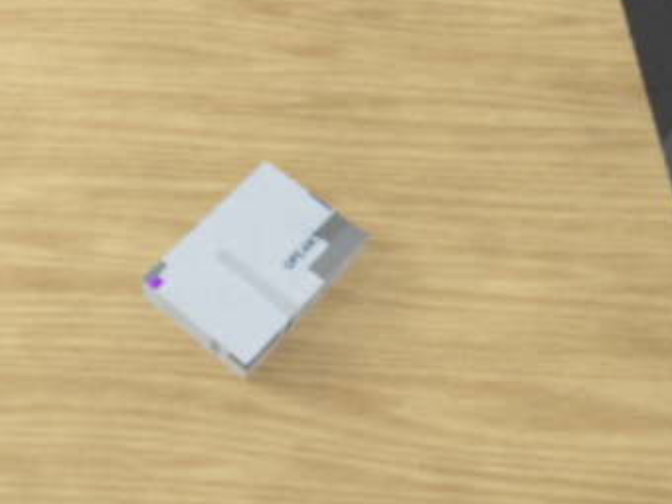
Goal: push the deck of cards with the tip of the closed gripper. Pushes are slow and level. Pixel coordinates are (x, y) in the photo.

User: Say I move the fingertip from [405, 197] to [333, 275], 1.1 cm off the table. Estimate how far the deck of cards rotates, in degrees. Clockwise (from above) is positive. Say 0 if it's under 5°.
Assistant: 20
